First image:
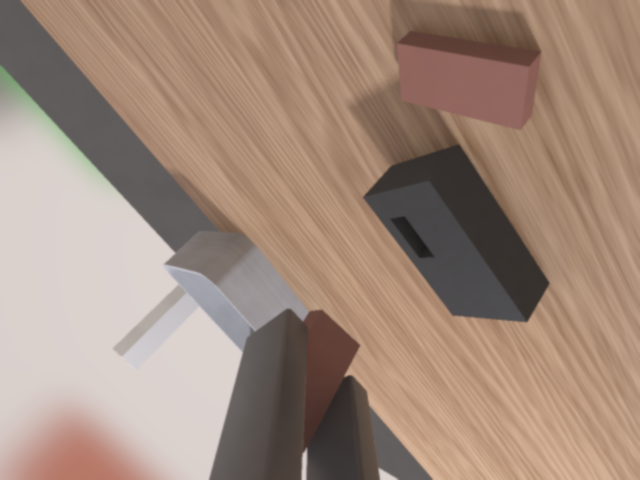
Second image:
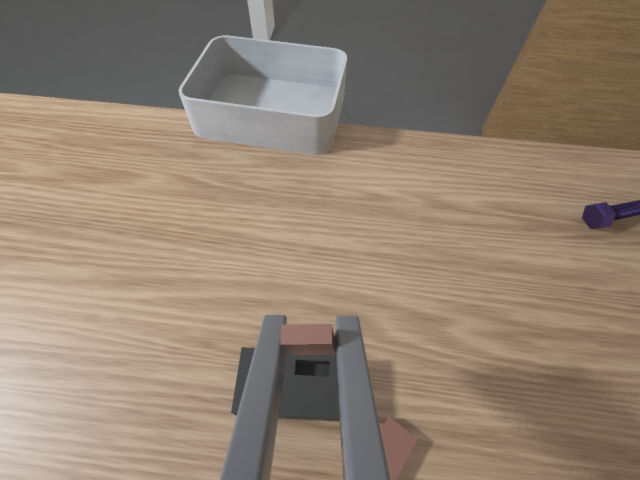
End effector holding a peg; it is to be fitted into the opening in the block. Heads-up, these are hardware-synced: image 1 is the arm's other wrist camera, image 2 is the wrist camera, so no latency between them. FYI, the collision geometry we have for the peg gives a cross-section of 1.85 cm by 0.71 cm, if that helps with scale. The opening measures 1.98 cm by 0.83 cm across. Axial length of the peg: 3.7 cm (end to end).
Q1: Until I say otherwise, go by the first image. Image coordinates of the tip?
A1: (335, 328)

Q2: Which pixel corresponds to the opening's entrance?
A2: (412, 237)

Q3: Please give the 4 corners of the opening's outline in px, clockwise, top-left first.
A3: (389, 218), (404, 216), (435, 257), (419, 258)

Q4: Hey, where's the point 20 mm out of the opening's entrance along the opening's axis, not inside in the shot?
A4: (381, 276)

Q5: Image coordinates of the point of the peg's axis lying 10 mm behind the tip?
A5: (320, 354)

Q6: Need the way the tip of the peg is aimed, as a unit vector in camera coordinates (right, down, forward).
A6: [0.48, -0.72, 0.51]

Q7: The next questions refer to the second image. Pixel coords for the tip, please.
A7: (315, 346)

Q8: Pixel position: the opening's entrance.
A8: (312, 368)

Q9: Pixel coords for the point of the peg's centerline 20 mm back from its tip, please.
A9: (310, 340)

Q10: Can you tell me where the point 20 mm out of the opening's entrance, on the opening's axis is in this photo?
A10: (312, 359)

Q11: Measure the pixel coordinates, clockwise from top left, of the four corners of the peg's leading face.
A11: (295, 339), (335, 338), (335, 354), (295, 355)

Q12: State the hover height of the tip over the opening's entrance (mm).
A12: 45.0

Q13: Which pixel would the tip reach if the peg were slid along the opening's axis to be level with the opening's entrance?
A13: (315, 368)

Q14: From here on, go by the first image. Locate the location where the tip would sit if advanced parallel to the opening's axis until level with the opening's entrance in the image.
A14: (409, 234)

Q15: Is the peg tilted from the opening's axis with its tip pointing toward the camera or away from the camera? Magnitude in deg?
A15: 5° away

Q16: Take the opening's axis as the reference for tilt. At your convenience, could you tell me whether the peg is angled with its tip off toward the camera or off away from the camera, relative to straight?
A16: Away

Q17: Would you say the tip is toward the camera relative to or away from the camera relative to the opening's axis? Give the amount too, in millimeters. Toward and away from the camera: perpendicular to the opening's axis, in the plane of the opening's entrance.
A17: 0.8 mm toward

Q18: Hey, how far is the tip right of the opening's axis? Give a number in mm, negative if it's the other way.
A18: -1.5

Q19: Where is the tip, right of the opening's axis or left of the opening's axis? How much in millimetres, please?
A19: 1.5 mm left

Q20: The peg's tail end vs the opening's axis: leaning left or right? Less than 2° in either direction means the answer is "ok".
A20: right

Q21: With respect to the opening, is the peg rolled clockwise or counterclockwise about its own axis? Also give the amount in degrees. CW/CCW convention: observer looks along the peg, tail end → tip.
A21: 2° counterclockwise

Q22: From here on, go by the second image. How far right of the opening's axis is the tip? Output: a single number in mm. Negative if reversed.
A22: +1.7

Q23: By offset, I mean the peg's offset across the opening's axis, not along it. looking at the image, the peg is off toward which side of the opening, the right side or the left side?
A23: the right side
